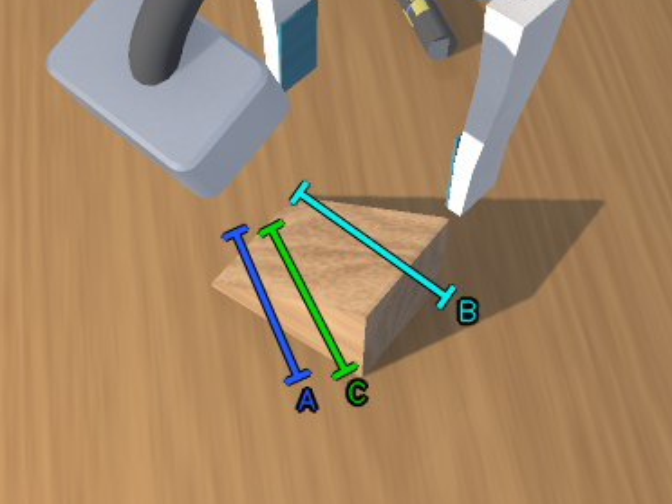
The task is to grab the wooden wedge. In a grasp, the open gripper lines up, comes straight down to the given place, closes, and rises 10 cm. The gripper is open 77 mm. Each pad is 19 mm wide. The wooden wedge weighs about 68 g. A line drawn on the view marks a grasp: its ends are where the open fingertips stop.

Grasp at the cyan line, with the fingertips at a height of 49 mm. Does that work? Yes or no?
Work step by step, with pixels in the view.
Open fingertips: [299, 192] and [446, 297]
Way in: clear.
Between the pads: nothing. They close 4 mm short of it.
Answer: No
